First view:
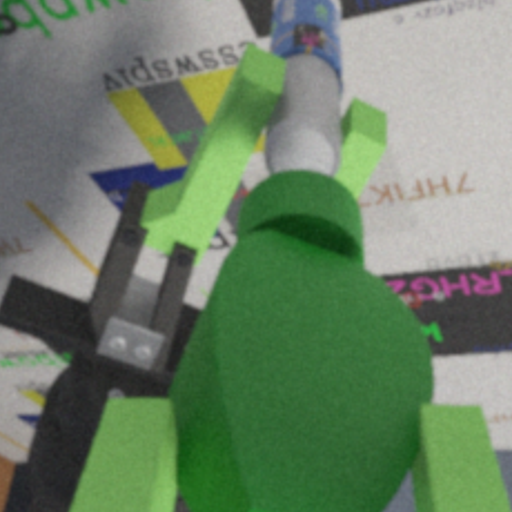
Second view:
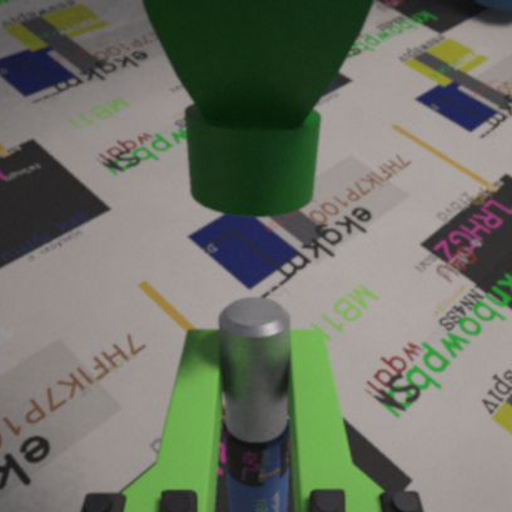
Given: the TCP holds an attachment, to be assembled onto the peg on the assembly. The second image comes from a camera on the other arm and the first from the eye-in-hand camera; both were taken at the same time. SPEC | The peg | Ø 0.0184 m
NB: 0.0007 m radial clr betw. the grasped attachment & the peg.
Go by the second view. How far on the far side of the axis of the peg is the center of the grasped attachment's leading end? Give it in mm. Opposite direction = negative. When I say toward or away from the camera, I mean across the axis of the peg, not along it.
0.0
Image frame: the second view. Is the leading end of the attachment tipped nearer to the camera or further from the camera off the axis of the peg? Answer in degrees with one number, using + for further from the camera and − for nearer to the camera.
4.1
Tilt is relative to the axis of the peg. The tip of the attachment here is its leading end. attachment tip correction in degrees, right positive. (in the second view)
1.9
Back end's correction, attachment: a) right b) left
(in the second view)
b
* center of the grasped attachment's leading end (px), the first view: (300, 225)
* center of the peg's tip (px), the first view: (302, 159)
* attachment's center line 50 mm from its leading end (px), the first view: (296, 399)
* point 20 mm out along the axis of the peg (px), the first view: (301, 203)
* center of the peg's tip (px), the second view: (254, 310)
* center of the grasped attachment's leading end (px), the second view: (252, 192)
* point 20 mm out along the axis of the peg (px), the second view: (252, 233)
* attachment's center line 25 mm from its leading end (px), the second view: (254, 50)
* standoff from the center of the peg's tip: 28.8 mm
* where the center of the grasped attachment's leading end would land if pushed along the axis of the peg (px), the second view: (254, 310)
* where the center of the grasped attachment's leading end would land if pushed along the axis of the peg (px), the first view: (302, 159)
